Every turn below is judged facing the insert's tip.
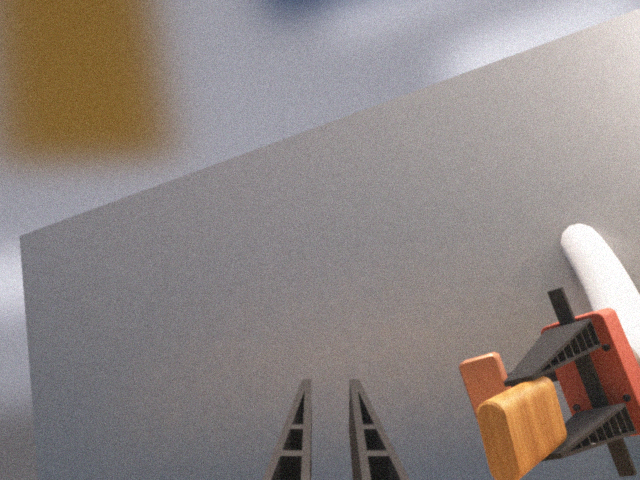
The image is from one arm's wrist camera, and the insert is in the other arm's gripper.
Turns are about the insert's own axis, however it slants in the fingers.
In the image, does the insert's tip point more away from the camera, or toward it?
toward

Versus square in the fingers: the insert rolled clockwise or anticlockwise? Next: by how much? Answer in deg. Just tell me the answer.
clockwise, 6°

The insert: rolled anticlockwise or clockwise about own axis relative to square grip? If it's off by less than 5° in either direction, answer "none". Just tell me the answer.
clockwise
